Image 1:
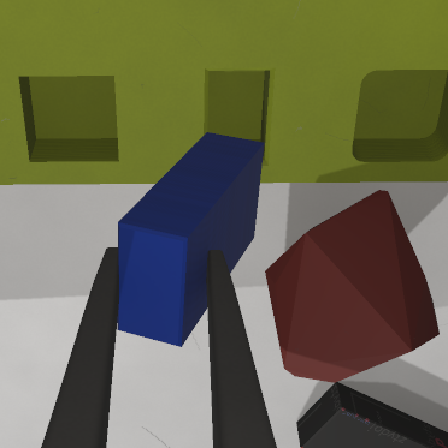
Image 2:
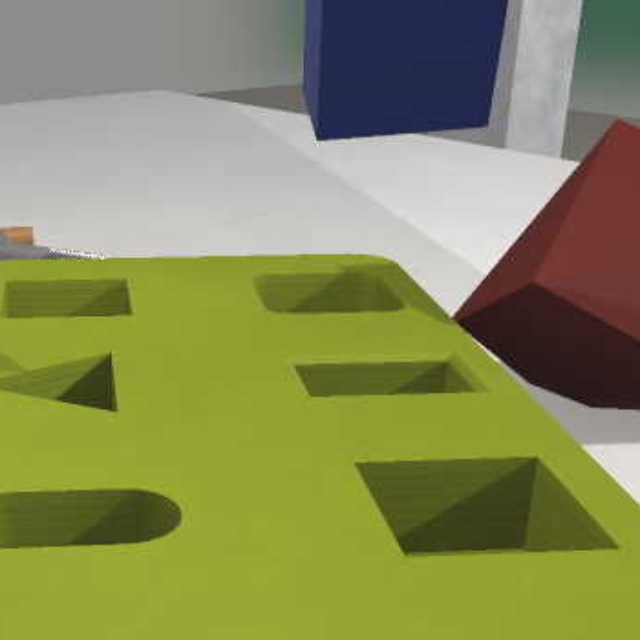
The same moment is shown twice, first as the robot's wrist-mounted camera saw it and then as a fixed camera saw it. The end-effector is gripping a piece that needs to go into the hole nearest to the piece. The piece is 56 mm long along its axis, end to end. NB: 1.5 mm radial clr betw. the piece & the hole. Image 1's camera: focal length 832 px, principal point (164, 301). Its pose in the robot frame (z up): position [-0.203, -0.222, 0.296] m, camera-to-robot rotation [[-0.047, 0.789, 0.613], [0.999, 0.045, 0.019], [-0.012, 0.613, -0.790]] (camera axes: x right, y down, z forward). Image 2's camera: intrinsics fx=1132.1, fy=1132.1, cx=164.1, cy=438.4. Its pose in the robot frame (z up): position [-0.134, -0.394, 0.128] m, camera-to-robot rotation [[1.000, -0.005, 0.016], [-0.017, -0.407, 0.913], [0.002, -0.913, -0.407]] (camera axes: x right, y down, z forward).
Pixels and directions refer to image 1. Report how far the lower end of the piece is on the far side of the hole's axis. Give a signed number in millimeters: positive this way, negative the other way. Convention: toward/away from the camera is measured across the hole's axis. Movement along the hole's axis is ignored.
-4.2
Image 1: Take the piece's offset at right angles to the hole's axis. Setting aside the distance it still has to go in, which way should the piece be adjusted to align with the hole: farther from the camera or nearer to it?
Farther
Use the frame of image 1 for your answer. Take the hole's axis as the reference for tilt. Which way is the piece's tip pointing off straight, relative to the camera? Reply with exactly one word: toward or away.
away
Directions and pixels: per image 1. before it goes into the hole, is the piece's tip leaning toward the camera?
no
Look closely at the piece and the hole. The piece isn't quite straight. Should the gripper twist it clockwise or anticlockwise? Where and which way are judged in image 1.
anticlockwise
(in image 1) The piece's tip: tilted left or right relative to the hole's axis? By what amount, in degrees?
right, 20 degrees
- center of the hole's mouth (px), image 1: (237, 118)
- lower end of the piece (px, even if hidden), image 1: (231, 185)
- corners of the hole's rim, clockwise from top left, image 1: (208, 72), (270, 71), (264, 162), (207, 162)
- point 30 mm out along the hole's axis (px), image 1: (243, 164)
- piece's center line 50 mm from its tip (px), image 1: (160, 273)
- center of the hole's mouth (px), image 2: (383, 373)
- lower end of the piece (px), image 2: (392, 112)
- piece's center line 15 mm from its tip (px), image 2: (400, 25)
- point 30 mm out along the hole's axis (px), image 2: (397, 213)
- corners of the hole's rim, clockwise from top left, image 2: (293, 358), (449, 354), (480, 389), (312, 394)
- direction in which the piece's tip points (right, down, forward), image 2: [0.06, 0.70, 0.71]
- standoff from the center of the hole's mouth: 47.9 mm
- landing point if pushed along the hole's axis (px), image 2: (370, 382)
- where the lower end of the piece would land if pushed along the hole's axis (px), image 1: (223, 108)
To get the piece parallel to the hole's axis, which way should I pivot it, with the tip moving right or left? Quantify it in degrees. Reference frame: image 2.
right, 1 degree
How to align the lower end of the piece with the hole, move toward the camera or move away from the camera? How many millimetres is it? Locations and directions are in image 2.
away, 5.3 mm
